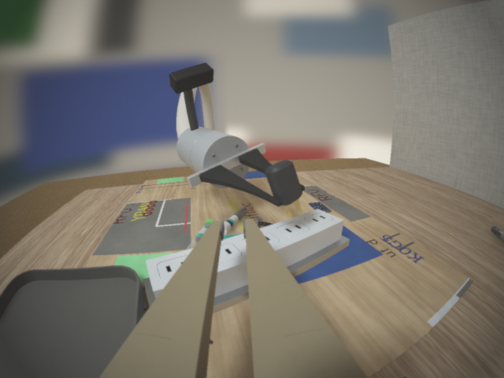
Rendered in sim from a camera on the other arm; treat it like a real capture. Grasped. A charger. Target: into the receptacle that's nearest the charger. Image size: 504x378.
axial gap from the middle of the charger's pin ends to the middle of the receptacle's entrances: 0.0176 m
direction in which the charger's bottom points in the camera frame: [0.35, 0.90, 0.26]
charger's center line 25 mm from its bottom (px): [287, 192]
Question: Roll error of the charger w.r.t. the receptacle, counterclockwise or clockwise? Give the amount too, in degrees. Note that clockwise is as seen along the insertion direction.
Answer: Unclear from this view: probably between 15.0° clockwise and 18.0° counterclockwise. A closer look or another angle would help.
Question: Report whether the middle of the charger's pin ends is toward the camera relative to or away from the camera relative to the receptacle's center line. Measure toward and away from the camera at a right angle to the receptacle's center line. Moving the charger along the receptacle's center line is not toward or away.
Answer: toward
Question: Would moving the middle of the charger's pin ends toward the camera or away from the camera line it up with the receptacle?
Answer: away
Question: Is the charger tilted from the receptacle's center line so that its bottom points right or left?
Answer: right
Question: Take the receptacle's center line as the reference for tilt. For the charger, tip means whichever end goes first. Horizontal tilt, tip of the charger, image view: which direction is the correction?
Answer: Left
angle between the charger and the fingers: 71.0°
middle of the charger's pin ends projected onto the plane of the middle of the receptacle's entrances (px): [293, 231]
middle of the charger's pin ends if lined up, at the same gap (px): [294, 212]
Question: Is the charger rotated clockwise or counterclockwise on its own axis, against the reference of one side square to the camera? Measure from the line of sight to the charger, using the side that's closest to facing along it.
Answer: counterclockwise
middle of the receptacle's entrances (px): [293, 228]
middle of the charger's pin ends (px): [295, 215]
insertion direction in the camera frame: [0.01, 0.95, 0.30]
